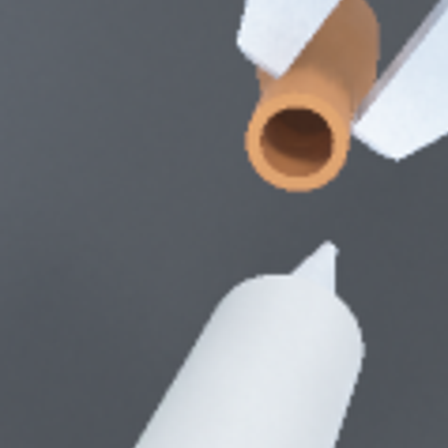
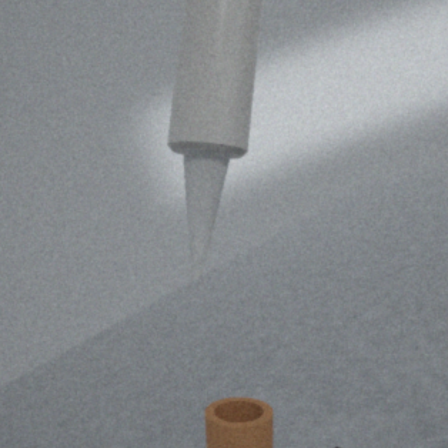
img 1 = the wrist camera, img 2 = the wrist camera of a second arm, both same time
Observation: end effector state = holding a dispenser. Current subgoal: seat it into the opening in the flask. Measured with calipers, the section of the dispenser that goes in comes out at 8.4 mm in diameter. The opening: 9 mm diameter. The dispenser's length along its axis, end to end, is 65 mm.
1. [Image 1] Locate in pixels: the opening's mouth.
[297, 142]
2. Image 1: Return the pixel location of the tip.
[328, 249]
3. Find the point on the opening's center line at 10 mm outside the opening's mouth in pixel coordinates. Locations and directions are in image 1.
[290, 164]
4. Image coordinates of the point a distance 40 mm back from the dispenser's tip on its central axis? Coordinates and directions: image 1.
[243, 437]
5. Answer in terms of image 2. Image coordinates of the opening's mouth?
[238, 411]
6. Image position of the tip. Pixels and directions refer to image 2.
[196, 278]
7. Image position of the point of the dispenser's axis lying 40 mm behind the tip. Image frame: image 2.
[217, 53]
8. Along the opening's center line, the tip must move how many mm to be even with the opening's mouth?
24.2 mm
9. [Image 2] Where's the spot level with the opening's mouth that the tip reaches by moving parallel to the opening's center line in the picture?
[200, 405]
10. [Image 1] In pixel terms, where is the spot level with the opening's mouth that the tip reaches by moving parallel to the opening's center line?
[338, 185]
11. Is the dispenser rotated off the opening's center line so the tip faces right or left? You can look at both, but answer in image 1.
Right
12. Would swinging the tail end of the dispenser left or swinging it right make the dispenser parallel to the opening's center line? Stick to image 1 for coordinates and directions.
Right
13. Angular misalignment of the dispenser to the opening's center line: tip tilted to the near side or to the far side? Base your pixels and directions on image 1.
Near side
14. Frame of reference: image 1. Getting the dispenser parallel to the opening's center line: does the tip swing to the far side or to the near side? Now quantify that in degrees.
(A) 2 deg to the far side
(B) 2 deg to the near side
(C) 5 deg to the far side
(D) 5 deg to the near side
C
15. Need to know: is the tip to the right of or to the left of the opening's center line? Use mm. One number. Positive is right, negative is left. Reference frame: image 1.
6.0
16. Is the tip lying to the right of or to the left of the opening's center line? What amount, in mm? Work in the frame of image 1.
Right, 6.0 mm
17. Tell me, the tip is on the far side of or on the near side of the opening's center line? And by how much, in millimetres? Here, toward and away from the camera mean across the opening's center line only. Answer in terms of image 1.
Far side, 4.3 mm
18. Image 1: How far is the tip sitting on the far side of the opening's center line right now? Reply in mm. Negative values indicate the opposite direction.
4.3
